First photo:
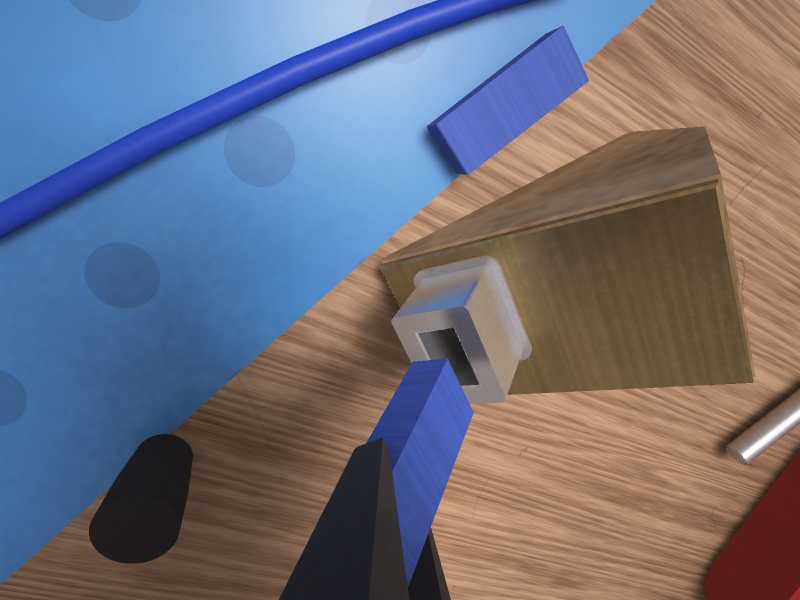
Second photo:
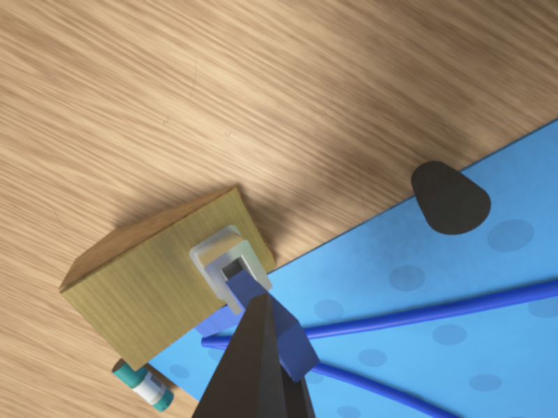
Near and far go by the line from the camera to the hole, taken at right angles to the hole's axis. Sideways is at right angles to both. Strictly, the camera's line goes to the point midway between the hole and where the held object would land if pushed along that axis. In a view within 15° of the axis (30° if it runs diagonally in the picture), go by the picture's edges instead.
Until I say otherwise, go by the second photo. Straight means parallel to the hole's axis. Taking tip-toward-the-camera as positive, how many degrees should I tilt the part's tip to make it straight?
2.3 degrees
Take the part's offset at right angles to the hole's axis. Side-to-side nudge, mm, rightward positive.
2 mm
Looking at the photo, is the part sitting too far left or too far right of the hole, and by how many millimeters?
Too far left, 2 mm
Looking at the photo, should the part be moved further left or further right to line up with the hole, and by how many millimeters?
Further right, 2 mm
